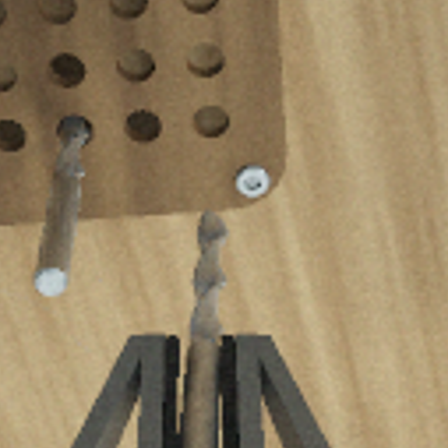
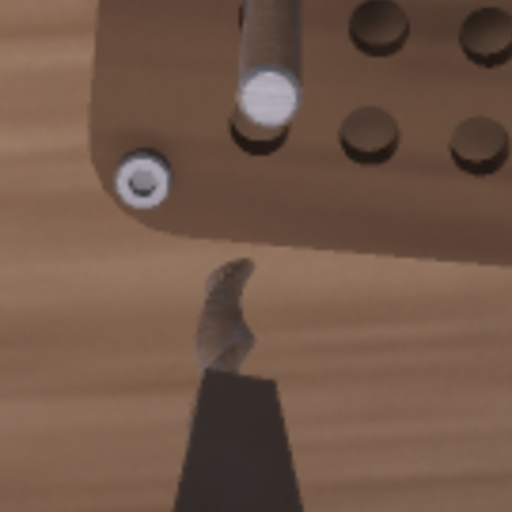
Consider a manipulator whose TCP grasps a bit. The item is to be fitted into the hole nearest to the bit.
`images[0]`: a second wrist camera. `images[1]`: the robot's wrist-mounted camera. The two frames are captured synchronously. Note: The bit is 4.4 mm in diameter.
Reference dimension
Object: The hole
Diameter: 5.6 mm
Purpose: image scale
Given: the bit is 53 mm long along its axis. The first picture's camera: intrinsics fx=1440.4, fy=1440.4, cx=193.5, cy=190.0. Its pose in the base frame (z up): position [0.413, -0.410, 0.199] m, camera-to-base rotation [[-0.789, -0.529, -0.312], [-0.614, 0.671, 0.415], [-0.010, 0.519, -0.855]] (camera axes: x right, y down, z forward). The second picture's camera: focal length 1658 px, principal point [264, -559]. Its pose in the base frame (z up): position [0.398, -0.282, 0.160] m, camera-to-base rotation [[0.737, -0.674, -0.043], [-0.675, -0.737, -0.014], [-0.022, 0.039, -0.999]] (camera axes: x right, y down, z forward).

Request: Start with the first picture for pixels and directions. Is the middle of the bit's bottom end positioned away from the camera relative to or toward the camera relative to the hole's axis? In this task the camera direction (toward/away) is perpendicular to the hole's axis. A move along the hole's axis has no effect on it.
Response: away
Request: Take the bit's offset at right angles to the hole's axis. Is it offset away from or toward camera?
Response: Away
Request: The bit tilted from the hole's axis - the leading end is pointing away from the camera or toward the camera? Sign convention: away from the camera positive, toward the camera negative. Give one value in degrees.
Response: 0
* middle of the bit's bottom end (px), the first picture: [214, 220]
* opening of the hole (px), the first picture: [210, 121]
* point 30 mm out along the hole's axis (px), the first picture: [210, 231]
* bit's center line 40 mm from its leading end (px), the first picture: [200, 412]
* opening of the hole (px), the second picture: [259, 126]
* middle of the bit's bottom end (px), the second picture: [229, 275]
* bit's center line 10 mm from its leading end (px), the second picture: [225, 347]
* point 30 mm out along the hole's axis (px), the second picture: [249, 310]
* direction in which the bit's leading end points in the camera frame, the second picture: [0.01, 0.00, 1.00]
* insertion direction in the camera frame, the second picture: [0.02, -0.04, 1.00]
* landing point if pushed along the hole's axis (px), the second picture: [241, 128]
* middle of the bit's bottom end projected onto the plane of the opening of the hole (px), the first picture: [214, 131]
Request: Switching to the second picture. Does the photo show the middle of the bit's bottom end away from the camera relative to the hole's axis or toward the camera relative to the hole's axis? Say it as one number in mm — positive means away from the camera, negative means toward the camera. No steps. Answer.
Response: 0
